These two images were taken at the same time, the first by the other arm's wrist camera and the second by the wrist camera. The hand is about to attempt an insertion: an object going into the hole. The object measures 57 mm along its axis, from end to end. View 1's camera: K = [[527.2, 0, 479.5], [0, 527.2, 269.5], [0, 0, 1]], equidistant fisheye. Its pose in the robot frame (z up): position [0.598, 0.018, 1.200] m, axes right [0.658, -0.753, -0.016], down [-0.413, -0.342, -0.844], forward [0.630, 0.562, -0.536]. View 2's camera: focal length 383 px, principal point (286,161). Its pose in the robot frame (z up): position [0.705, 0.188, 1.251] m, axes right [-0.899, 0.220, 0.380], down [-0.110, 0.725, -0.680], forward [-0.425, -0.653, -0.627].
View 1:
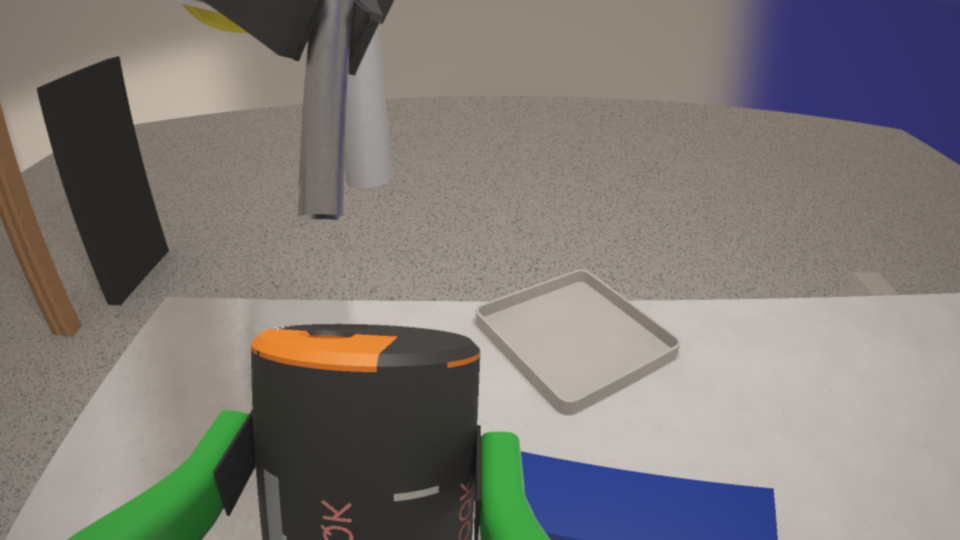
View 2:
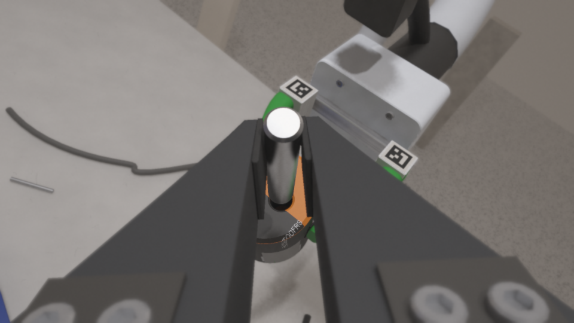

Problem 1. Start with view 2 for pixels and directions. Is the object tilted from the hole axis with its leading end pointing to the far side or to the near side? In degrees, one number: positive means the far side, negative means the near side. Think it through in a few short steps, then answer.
Leading end at (280,192)
50 mm back along its center line: (282,134)
If it were straight, that would be at (276,127)
The difference has a component of 7.8 px to the near side
At about 3.59 px/mm, that's 7.8 / 3.59 = 2.2 mm
Its back end leans asin(2.2 / 50) = 3° that way, so its leading end points to the far side
Final answer: 3

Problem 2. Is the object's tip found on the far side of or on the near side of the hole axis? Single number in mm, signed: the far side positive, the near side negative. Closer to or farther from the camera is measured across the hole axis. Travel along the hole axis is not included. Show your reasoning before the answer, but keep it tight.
View 2: leading end at (280,192), hole at (281,199)
View 1: leading end at (320,221), hole at (326,334)
Let g be the gap along the axis, d the offset away from view 2's camera, and s the offset to the right in view 2
s ≈ 0.0 mm
In view 2 it looks 2.5 mm out along the axis: 0.31 g + 0.95 d = 2.5
In view 1 it looks 22.8 mm out along the axis: 0.99 g - 0.12 d - 0.06 s = 22.8
Solving: g = 22.5 mm, d = -4.7 mm
Final answer: -4.7

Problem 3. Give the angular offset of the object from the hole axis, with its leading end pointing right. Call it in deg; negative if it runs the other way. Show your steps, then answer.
Leading end at (280,192)
50 mm back along its center line: (282,134)
If it were straight, that would be at (276,127)
The difference has a component of 6.0 px right
At about 4.05 px/mm, that's 6.0 / 4.05 = 1.5 mm
Its back end leans asin(1.5 / 50) = 2° that way, so its leading end points left
Final answer: -2

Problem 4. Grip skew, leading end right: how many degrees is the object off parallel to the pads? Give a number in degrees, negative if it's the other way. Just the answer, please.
-3
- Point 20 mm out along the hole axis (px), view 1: (330,232)
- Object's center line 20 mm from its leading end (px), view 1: (323,126)
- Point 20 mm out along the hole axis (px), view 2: (280,182)
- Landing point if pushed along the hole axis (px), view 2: (281,209)
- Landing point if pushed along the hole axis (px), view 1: (316,331)
